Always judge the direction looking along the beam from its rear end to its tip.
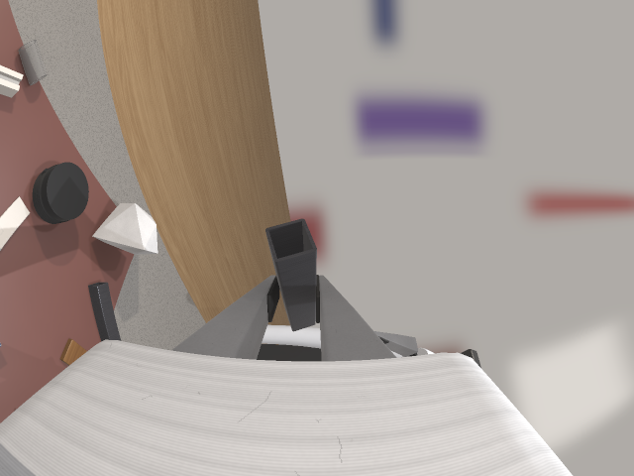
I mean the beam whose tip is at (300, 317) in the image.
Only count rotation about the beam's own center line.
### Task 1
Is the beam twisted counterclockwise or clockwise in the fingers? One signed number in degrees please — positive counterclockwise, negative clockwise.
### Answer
19
